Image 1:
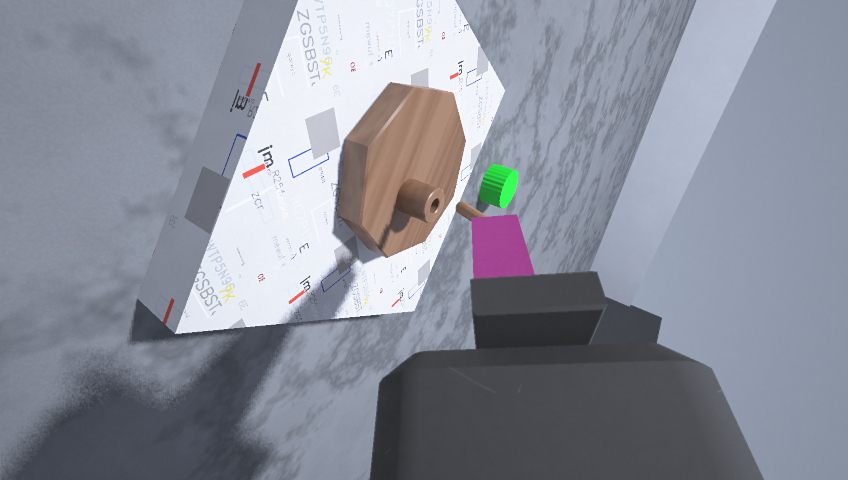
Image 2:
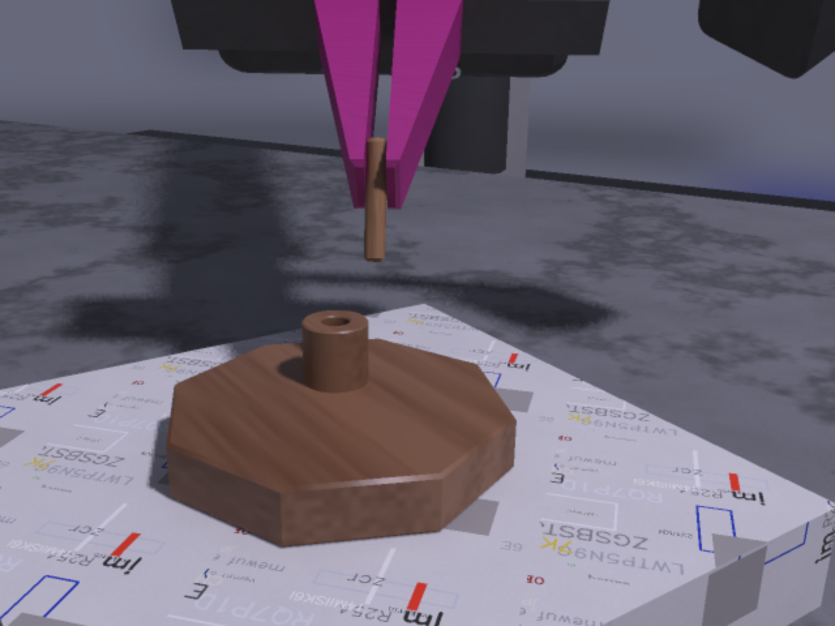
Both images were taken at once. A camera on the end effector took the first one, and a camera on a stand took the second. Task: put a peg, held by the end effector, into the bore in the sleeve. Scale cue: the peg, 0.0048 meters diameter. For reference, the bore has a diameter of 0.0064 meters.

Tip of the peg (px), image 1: [458, 205]
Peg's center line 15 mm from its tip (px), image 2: [375, 193]
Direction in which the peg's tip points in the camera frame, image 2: [-0.03, 1.00, 0.08]
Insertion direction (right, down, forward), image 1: [-0.81, -0.36, 0.46]
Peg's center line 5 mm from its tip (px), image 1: [468, 211]
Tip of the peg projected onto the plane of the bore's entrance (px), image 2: [374, 318]
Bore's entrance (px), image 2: [335, 320]
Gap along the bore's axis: 1.34 cm
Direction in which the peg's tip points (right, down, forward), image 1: [-0.65, -0.51, 0.56]
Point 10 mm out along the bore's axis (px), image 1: [455, 214]

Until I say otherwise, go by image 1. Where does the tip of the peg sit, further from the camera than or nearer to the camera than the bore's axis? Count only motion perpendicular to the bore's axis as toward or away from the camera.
Nearer

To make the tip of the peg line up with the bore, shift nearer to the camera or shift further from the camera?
Further
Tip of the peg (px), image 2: [374, 261]
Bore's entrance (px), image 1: [435, 206]
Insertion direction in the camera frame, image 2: [-0.01, 0.95, 0.32]

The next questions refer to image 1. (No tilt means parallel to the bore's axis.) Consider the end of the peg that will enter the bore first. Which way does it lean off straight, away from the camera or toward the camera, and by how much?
Away from the camera, 9.0°
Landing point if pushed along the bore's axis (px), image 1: [429, 194]
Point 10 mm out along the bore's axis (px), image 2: [334, 278]
